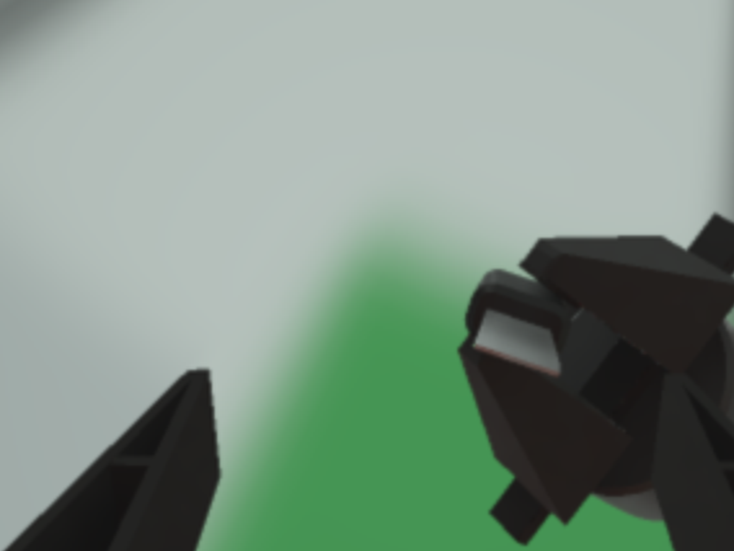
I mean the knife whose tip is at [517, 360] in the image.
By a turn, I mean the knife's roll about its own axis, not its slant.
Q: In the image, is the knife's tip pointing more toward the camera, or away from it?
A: Toward
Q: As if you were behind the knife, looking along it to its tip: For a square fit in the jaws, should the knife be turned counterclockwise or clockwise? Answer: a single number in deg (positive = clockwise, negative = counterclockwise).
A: -17
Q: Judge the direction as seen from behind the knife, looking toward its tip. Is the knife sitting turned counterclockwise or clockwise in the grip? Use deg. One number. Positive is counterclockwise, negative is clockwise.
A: -17
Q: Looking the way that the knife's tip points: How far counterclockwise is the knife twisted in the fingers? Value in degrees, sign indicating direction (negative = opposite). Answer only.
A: -17
